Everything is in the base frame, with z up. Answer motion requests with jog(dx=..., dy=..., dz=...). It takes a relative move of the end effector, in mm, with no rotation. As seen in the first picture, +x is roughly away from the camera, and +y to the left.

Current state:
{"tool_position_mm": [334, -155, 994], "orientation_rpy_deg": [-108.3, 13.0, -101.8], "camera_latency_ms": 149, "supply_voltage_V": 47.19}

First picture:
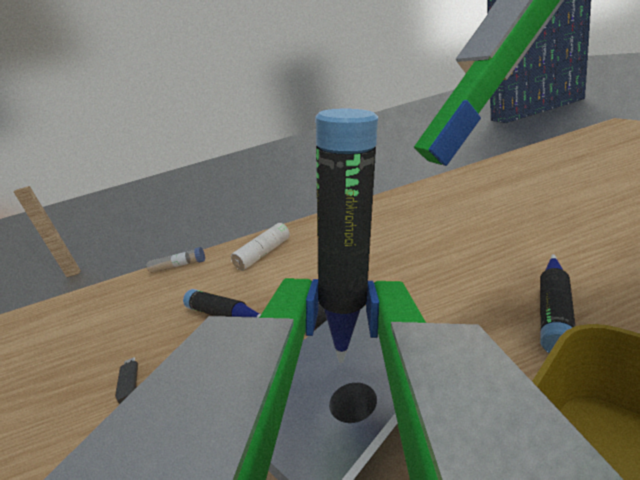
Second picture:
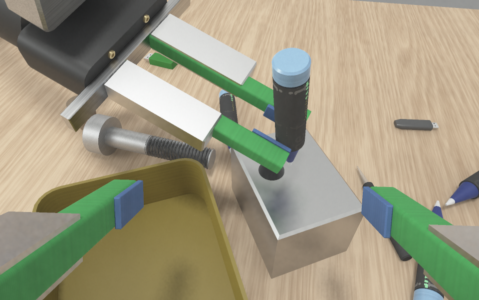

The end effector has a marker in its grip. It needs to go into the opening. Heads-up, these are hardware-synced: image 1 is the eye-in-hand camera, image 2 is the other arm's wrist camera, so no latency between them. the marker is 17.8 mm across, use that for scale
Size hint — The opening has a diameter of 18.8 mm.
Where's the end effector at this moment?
[334, -155, 994]
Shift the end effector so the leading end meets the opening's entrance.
jog(dx=-12, dy=0, dz=-10)
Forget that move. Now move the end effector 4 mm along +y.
jog(dx=0, dy=4, dz=0)
